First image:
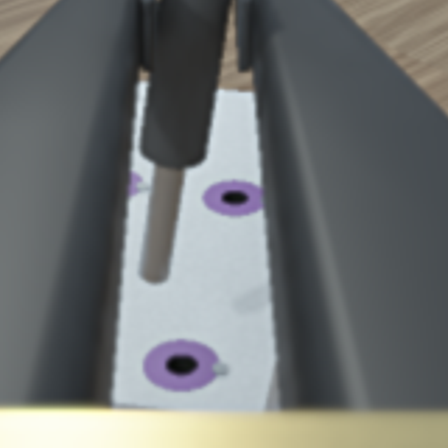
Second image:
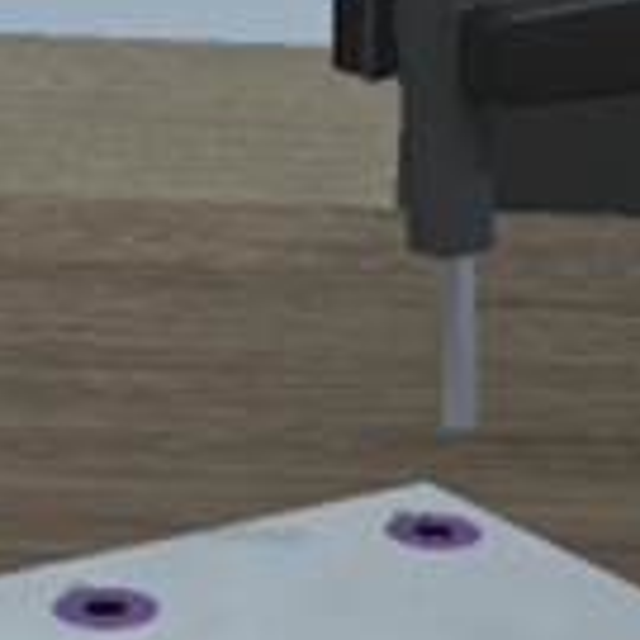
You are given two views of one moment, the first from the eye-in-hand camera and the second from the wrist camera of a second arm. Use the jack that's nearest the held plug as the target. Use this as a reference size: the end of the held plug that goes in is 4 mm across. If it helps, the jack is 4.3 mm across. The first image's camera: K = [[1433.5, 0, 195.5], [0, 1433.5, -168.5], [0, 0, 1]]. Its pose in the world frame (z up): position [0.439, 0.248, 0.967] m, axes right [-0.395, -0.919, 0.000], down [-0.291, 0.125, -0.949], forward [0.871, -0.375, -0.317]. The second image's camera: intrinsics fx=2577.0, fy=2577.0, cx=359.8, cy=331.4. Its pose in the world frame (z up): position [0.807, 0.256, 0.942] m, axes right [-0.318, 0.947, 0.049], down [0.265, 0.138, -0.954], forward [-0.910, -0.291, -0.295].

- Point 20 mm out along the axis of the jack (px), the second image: (445, 340)
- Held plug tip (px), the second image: (459, 430)
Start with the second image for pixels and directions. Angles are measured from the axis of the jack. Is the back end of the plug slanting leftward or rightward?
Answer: It slants leftward.
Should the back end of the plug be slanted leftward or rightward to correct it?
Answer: It should be slanted rightward.
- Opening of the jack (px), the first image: (181, 365)
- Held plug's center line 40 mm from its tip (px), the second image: (440, 17)
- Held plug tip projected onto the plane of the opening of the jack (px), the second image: (452, 544)
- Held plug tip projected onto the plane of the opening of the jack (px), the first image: (154, 358)
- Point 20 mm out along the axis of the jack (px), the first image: (181, 226)
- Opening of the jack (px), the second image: (433, 531)
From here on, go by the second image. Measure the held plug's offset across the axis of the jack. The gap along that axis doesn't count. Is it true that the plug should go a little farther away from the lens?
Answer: Yes
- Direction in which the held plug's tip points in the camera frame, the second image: [0.05, 0.98, 0.20]
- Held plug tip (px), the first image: (153, 277)
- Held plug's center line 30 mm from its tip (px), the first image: (186, 60)
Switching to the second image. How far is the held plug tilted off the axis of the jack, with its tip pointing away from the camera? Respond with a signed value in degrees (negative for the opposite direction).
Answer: -5.1
